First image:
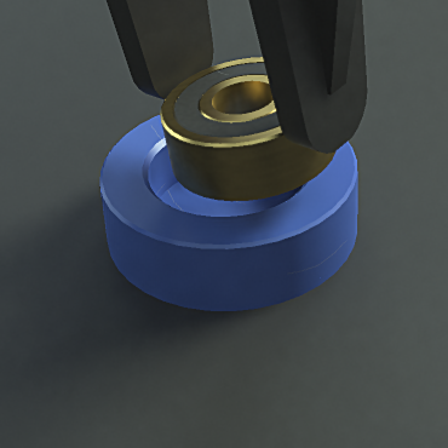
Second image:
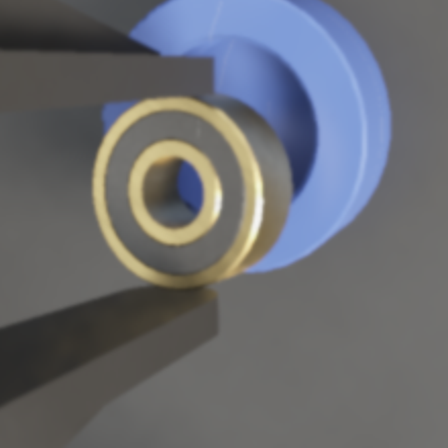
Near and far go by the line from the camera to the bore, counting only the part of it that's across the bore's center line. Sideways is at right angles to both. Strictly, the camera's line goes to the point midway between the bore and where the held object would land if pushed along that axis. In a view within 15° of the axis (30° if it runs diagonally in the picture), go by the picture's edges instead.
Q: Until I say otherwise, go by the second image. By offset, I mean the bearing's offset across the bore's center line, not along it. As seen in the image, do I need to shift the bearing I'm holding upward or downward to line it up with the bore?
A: upward
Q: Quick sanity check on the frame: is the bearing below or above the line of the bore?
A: Below
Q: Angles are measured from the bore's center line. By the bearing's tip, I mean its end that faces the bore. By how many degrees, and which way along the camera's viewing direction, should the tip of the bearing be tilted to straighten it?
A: 2° away from the camera
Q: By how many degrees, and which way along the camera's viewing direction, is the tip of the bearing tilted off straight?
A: 2° toward the camera
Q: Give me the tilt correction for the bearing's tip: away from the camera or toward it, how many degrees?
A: Away from the camera, 2°
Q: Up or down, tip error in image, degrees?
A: Down 6°
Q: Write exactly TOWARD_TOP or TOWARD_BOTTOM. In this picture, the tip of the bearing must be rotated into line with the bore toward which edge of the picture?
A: TOWARD_TOP
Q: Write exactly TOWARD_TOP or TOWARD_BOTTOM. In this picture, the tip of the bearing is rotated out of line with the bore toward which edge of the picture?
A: TOWARD_BOTTOM
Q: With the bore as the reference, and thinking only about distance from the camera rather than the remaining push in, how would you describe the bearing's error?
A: Further from the camera than the target
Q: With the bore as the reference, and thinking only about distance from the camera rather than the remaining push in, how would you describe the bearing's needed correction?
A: Closer to the camera
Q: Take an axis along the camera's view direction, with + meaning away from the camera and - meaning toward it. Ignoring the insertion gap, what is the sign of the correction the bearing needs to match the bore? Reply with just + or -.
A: -
